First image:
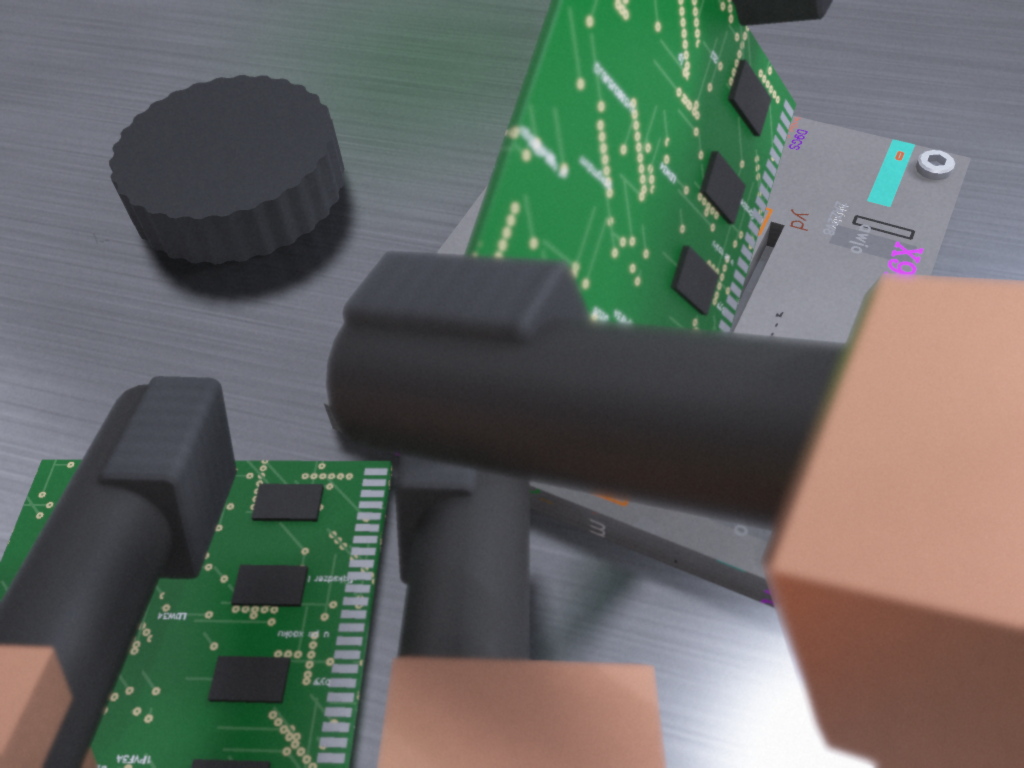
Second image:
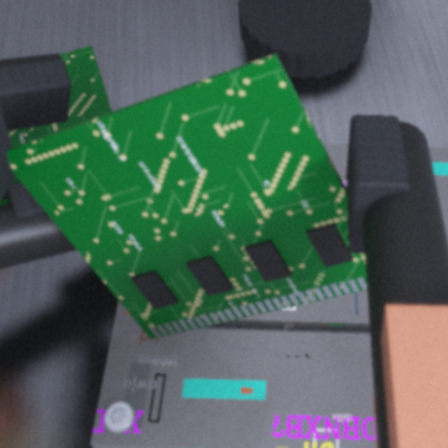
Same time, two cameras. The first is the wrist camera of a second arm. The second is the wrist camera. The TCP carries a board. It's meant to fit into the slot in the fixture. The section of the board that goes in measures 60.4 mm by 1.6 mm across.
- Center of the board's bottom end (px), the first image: (739, 284)
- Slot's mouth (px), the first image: (719, 343)
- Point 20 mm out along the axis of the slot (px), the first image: (733, 255)
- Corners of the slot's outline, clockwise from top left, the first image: (770, 221), (784, 225), (656, 492), (640, 486)
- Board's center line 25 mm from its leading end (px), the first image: (667, 210)
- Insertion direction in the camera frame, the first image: [0.06, 0.61, 0.79]
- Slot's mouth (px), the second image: (267, 325)
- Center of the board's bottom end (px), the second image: (265, 310)
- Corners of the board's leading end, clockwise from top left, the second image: (156, 333), (388, 279), (388, 285), (154, 339)
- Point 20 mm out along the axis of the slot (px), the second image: (264, 295)
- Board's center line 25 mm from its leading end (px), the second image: (212, 232)
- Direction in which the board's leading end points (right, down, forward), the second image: [0.40, 0.78, 0.47]
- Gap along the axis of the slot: 1.46 cm
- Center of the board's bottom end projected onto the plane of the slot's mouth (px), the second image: (267, 332)
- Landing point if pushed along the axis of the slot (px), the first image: (728, 346)

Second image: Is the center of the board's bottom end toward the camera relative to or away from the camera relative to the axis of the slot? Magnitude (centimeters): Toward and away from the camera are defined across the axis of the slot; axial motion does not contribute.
Toward, 0.16 cm

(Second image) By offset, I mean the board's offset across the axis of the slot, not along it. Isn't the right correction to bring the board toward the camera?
No

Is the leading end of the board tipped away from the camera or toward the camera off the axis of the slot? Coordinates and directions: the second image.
Toward

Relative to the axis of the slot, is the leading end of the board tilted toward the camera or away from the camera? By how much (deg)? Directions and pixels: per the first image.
Away, 22°

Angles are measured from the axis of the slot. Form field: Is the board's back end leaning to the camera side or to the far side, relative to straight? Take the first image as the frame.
The back end leans 22° to the camera side.
